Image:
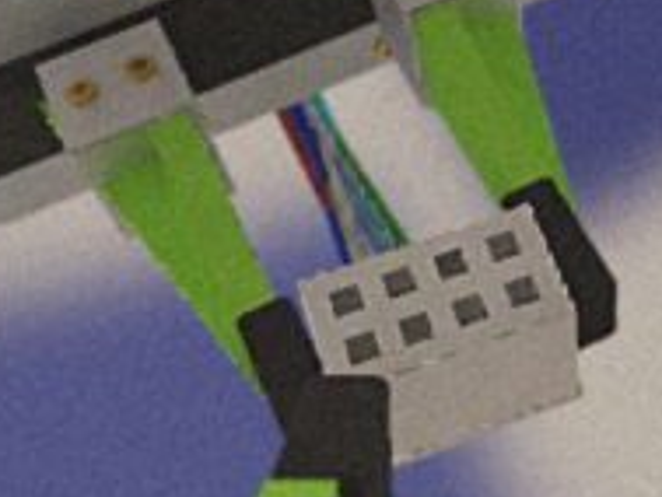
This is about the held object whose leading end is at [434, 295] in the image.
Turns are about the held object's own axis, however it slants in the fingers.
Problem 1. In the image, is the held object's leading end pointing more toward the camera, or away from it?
Toward

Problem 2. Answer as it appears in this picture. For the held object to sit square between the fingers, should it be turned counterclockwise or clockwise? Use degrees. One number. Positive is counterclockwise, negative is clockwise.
6
